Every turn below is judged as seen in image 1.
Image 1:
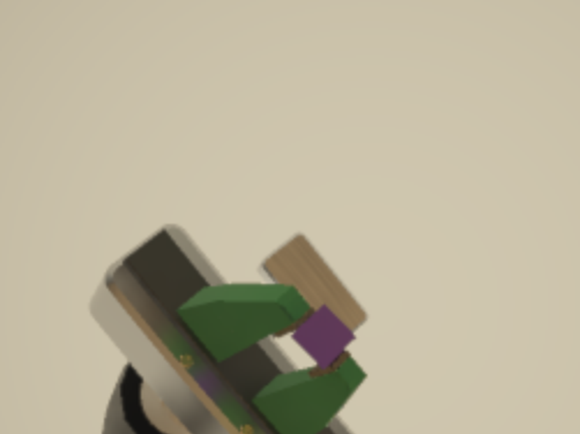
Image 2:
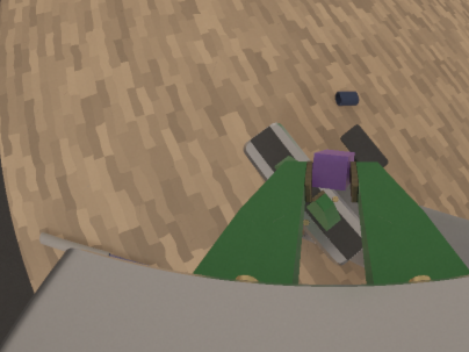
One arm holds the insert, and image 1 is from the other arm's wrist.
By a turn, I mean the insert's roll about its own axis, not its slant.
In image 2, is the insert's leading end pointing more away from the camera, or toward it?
Away

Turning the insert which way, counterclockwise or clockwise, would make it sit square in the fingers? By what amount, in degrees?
5.1° clockwise

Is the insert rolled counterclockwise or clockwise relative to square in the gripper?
Counterclockwise
